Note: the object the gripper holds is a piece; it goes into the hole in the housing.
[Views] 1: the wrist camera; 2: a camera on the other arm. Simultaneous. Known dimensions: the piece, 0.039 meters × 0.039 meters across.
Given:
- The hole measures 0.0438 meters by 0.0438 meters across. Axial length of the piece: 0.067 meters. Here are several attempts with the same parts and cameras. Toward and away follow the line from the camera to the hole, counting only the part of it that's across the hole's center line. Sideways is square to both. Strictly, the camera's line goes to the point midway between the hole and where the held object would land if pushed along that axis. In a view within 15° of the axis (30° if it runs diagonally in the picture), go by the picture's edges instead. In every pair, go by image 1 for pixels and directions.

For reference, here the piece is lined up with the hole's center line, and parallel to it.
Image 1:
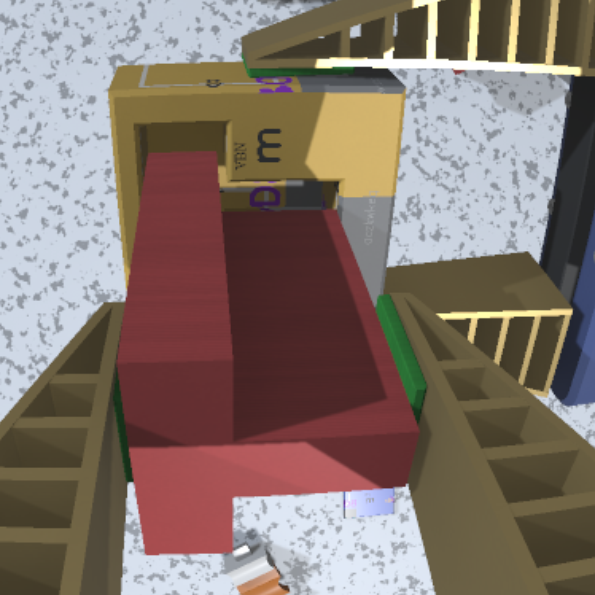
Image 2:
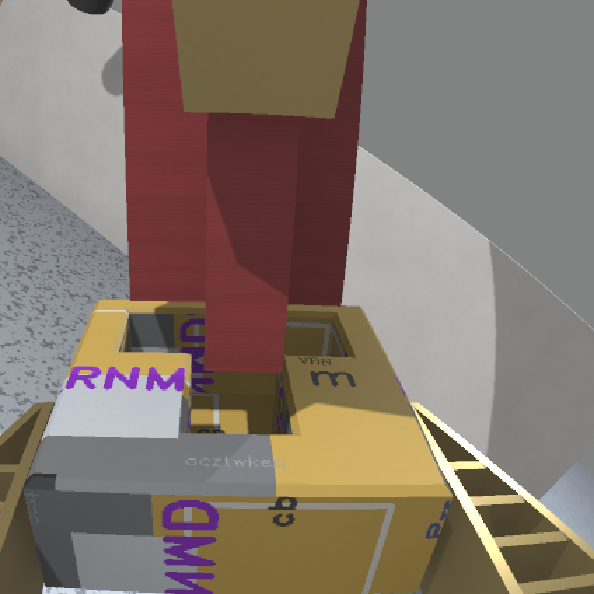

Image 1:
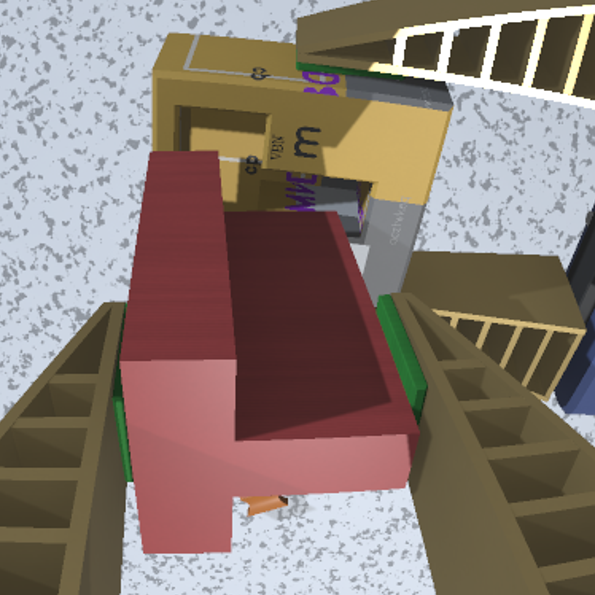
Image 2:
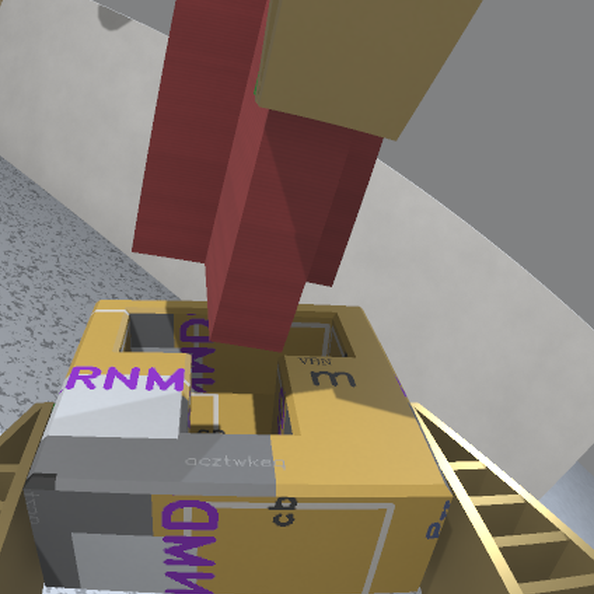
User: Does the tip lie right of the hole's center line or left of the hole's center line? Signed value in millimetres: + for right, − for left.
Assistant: -5

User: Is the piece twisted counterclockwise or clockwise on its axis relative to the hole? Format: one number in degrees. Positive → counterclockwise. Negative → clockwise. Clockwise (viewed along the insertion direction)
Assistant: 3

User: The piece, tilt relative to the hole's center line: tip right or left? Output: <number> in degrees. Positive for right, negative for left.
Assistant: -7

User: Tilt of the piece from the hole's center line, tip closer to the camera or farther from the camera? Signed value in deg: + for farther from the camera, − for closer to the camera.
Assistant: 11

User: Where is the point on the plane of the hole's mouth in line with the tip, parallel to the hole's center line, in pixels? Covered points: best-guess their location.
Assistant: (249, 200)

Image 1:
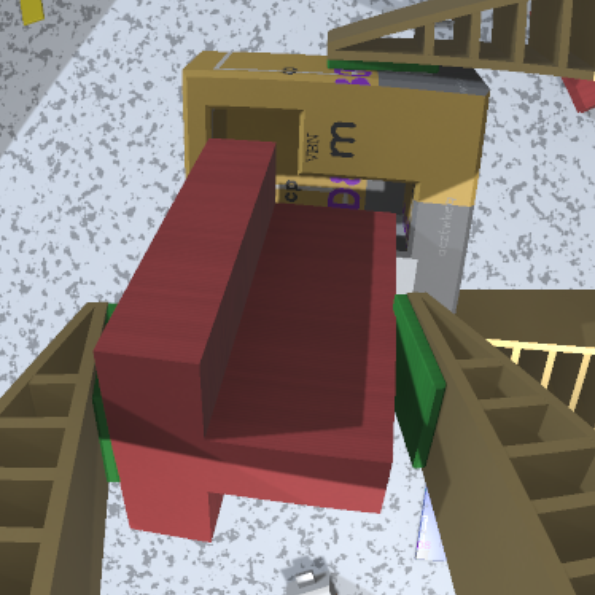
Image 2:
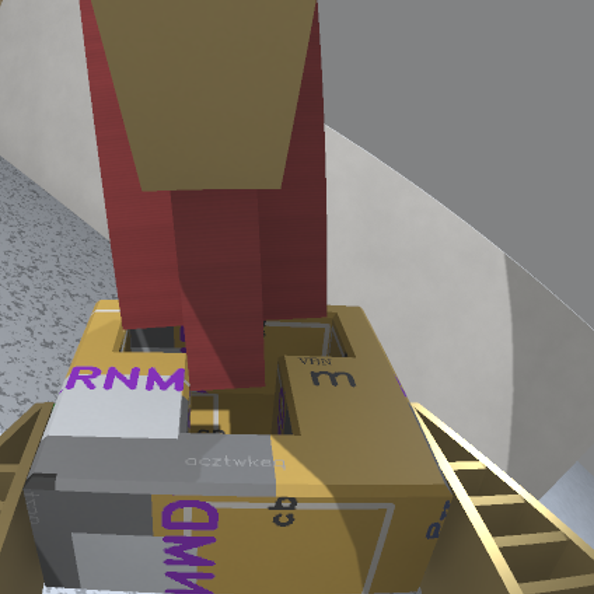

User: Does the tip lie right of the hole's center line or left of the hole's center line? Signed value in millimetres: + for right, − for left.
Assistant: -1

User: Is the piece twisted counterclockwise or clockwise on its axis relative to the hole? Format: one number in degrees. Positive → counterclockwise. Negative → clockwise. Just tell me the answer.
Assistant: 0

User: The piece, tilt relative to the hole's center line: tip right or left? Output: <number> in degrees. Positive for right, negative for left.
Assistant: 1

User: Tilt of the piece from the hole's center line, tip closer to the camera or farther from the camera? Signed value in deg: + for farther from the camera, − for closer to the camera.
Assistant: -5

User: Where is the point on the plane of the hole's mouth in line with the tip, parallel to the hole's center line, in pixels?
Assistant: (303, 220)

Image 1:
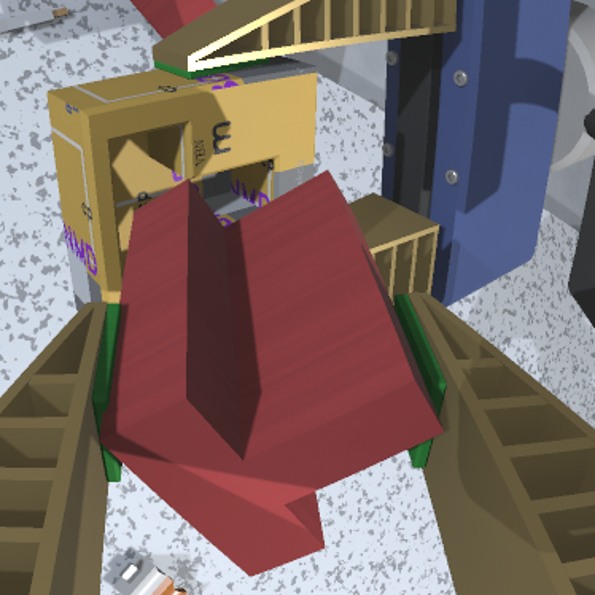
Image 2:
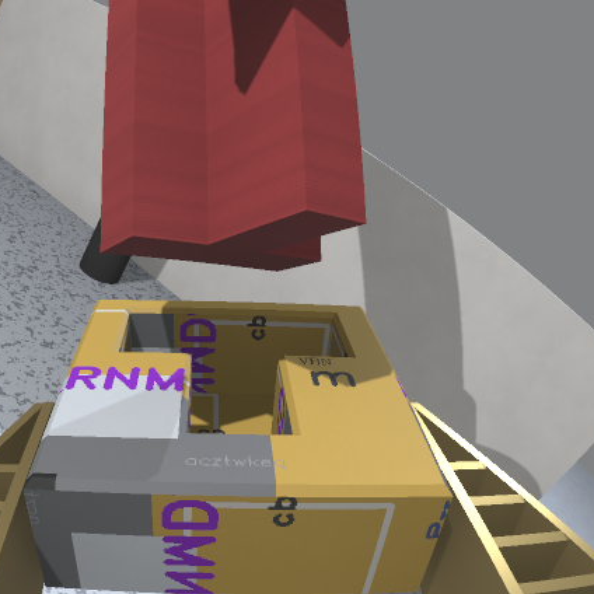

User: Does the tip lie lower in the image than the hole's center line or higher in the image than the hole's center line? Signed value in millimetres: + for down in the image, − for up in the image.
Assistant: -2

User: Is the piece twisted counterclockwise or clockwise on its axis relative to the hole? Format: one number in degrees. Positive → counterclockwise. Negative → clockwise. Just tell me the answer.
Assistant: 31

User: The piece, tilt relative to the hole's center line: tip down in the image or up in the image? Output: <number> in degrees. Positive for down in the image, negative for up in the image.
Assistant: -21

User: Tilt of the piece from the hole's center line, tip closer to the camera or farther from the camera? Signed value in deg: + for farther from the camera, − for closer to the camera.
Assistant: 23

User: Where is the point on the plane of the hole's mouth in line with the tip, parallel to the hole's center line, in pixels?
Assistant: (205, 199)
